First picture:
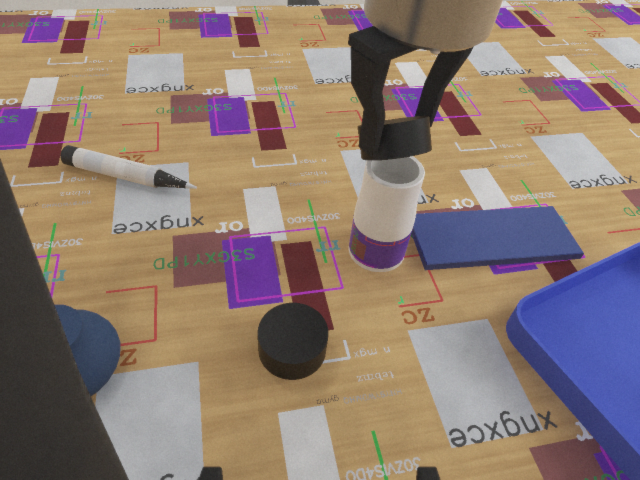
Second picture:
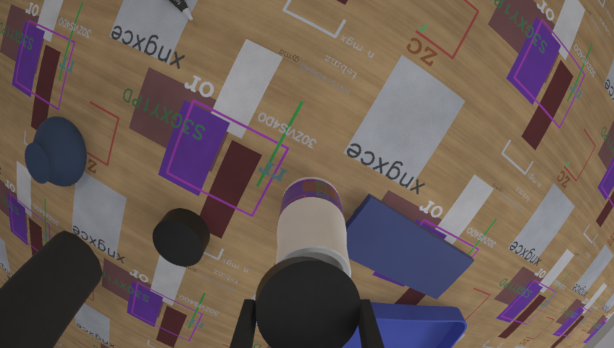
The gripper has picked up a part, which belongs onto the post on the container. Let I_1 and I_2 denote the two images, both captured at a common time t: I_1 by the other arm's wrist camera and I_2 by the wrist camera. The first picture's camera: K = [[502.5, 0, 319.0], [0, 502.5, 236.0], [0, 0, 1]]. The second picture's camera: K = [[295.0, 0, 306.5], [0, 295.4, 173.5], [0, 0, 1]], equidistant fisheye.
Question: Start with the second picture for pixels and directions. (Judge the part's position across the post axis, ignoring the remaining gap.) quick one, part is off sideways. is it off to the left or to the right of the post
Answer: to the left
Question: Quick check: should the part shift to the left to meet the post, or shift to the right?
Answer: It should shift to the right.
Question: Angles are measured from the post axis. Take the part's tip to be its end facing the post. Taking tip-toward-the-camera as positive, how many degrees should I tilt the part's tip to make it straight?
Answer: 33 degrees
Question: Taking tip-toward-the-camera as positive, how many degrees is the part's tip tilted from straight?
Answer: -33 degrees
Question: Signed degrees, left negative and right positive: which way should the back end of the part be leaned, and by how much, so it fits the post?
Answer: -11°
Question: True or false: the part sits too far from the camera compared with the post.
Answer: True
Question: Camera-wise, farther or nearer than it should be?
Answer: Farther
